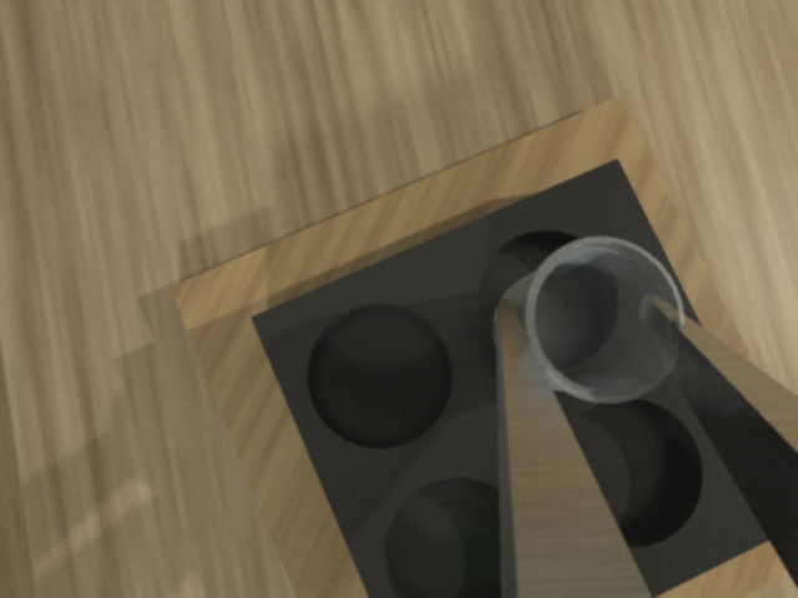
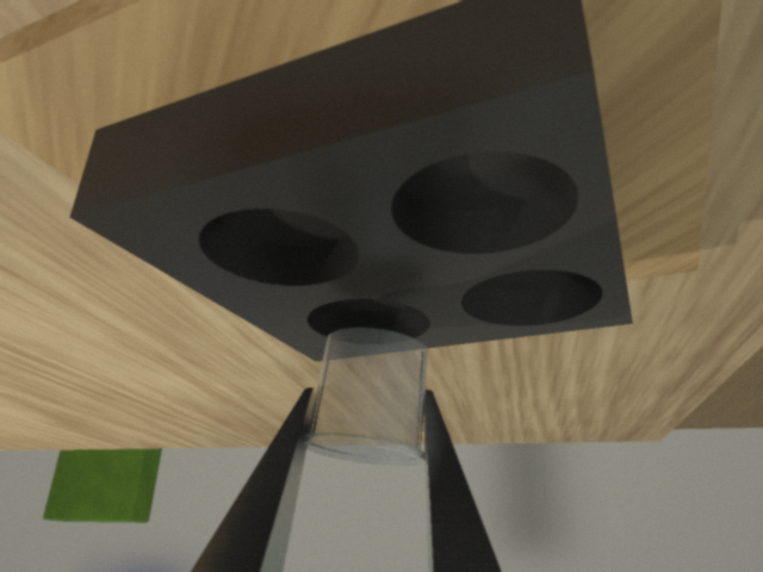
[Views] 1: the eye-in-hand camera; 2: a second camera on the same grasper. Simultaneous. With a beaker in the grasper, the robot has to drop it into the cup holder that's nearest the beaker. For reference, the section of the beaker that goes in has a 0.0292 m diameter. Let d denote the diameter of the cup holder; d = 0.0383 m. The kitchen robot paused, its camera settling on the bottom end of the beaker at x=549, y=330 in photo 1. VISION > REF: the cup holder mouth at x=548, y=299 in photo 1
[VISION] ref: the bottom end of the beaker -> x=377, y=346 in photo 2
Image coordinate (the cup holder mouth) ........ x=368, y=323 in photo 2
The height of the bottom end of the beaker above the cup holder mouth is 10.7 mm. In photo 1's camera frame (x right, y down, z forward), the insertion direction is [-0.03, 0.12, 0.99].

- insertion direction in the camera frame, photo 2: [0.03, -0.90, 0.43]
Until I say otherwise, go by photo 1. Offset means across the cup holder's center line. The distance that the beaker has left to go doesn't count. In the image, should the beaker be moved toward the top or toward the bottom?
Top
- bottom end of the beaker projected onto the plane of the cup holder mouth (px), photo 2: x=378, y=312
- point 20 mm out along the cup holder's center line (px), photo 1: x=572, y=288
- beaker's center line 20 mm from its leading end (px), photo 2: x=367, y=415
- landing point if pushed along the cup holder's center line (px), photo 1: x=538, y=333
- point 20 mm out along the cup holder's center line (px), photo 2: x=366, y=386
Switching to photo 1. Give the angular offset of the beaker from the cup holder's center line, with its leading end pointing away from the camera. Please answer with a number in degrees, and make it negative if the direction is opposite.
-6
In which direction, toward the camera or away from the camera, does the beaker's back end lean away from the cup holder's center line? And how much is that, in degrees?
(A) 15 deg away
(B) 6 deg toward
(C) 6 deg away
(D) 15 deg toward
C
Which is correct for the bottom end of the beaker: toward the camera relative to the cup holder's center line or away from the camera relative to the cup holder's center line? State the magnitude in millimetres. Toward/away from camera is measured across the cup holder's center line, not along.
6 mm toward
